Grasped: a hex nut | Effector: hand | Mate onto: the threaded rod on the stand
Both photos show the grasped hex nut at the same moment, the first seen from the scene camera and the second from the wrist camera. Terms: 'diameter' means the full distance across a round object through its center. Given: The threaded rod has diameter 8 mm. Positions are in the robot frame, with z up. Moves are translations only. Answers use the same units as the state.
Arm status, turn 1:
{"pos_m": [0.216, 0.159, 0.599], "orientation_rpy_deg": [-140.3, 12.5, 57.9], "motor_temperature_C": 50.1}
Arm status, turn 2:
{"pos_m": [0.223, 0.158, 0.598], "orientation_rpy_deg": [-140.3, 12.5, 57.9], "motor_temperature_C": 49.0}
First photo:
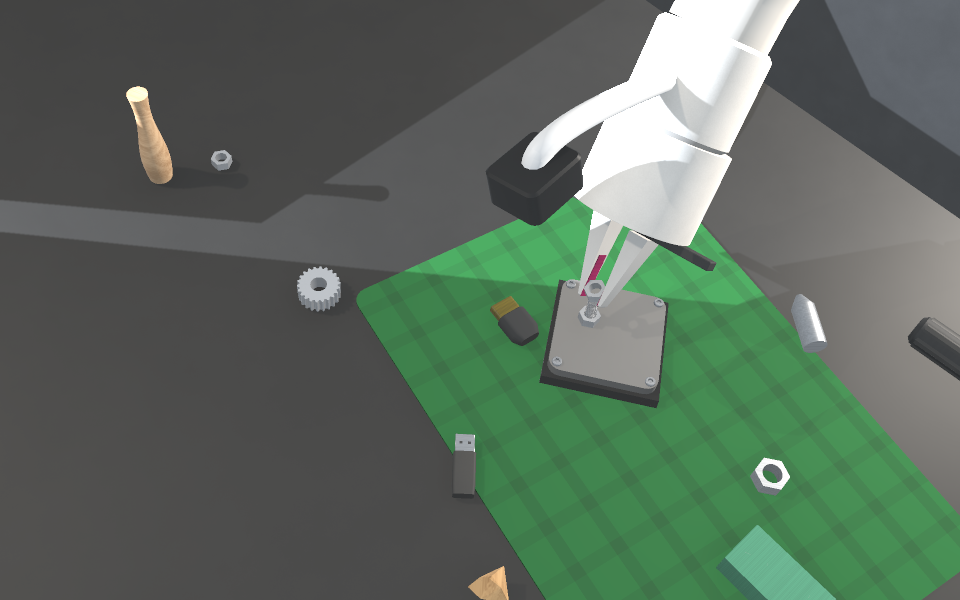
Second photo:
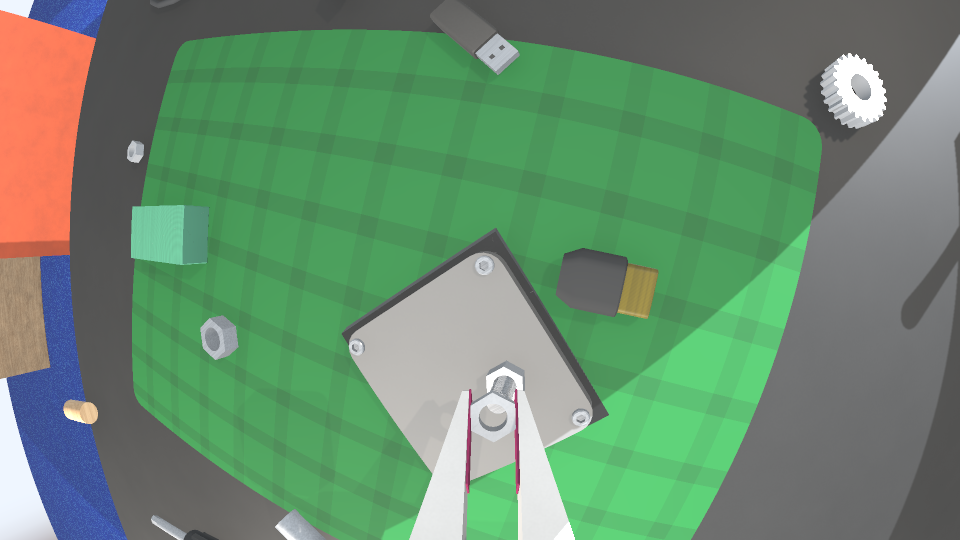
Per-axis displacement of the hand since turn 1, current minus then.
[0.007, -0.001, -0.001]

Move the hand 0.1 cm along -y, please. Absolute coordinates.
[0.223, 0.157, 0.598]
